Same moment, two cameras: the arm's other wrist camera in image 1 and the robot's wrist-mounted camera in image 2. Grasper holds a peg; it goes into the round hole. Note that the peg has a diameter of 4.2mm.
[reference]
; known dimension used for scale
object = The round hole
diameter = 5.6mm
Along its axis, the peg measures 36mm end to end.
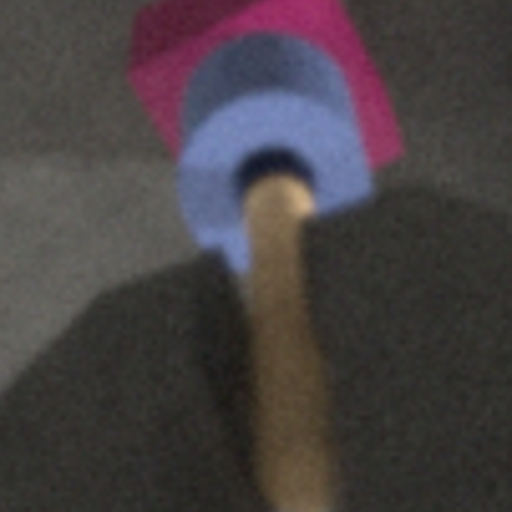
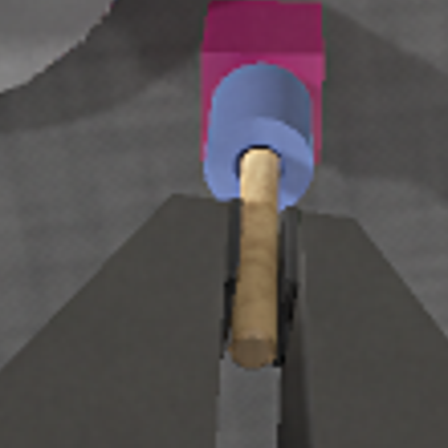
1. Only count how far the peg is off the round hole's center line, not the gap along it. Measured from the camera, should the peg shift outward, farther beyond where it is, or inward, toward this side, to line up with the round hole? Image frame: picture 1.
Inward
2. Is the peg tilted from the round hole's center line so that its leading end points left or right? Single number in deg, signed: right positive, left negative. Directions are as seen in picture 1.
0.0
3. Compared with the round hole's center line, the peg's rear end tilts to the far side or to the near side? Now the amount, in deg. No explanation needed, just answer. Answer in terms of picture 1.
0.0°
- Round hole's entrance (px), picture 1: (274, 185)
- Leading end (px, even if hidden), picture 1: (278, 205)
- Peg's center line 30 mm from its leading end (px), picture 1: (300, 416)
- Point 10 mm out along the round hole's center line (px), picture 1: (279, 242)
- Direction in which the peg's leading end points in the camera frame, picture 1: [-0.04, -0.37, 0.93]
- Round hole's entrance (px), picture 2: (258, 167)
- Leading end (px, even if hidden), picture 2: (261, 163)
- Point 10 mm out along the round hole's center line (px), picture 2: (256, 210)
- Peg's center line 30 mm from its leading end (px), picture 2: (254, 312)
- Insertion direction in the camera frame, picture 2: [-0.05, -0.32, 0.95]
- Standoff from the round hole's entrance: 1.0 mm
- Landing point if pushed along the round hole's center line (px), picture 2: (261, 159)
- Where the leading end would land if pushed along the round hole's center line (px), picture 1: (277, 200)
